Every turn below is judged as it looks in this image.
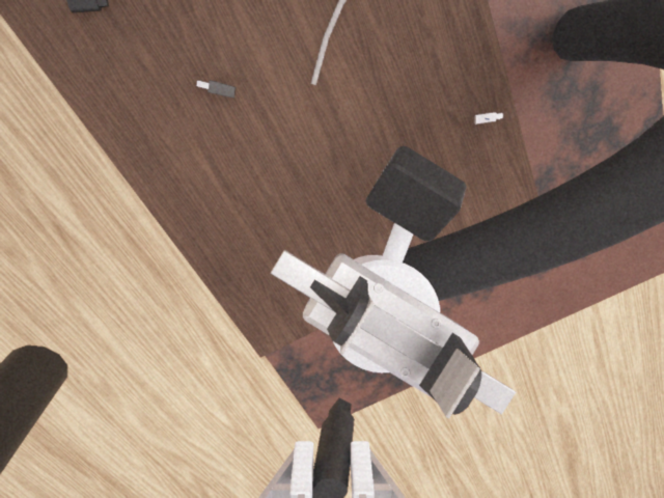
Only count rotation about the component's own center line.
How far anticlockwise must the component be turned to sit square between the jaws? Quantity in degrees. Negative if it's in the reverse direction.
29
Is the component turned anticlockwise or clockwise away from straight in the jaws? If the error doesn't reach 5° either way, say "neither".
clockwise
